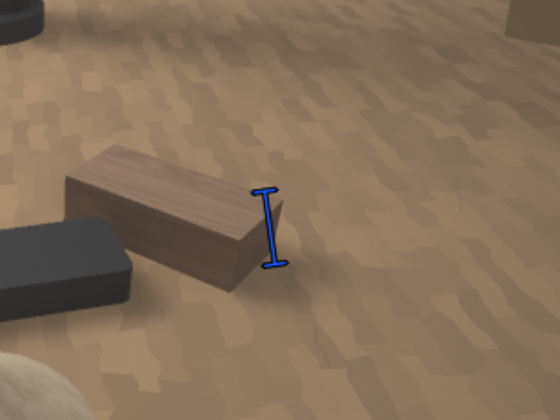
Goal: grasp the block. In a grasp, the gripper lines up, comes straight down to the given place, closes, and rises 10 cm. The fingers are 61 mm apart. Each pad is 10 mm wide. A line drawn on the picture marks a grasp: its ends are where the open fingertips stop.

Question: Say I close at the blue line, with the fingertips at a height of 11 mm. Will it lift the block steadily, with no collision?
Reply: No
